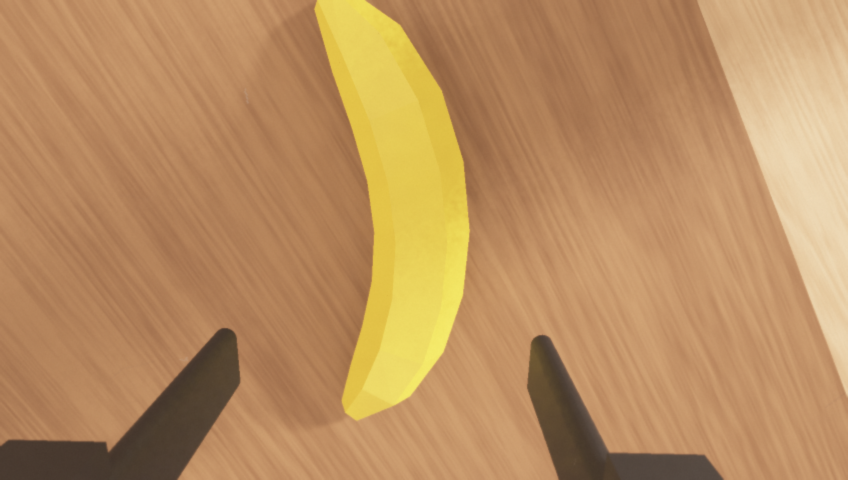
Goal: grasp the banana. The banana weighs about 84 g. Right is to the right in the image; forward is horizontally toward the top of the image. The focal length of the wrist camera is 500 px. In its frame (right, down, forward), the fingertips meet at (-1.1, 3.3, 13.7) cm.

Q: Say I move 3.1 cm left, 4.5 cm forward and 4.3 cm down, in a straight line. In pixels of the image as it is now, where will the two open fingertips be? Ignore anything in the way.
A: (179, 171) and (417, 176)

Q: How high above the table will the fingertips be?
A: 1.8 cm

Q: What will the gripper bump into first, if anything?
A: The banana

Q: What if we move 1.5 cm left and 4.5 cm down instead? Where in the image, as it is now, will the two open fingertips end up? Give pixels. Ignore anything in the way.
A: (244, 295) and (463, 299)

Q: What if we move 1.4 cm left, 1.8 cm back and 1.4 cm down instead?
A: (216, 387) and (470, 393)

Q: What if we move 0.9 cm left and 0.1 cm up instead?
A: (204, 359) and (494, 365)
